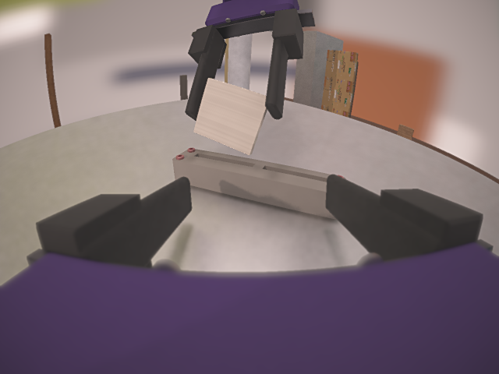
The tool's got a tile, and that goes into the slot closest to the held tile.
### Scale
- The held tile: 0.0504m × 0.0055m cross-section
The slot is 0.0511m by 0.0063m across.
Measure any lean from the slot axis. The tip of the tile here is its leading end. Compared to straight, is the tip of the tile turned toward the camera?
Yes
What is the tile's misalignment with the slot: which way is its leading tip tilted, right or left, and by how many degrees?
Left, 16 degrees
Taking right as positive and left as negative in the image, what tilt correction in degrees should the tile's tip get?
16°
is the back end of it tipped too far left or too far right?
right
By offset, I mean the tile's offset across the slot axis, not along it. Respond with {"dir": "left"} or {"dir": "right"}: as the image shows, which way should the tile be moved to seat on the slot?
{"dir": "right"}
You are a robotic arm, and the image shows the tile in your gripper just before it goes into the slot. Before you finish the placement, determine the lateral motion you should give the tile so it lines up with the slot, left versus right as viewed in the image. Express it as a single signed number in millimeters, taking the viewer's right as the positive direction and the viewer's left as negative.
+1.2 mm
